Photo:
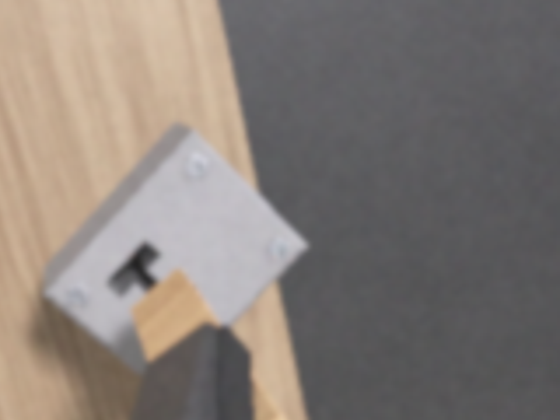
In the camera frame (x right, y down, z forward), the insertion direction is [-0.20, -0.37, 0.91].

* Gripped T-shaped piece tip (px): (175, 311)
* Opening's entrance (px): (147, 282)
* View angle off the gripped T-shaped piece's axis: 16°
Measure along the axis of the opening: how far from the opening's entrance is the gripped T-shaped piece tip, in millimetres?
Can't tell exactly from nearly end-on: probably 0 to 22 mm. A look from the side would settle it.
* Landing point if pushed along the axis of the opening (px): (164, 291)
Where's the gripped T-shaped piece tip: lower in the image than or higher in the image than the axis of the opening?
Lower
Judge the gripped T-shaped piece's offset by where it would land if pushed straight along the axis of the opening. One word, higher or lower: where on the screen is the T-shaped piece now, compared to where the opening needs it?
lower
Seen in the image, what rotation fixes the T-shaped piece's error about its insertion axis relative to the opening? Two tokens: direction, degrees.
anticlockwise 6
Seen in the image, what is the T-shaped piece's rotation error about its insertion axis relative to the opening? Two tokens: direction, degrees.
clockwise 6
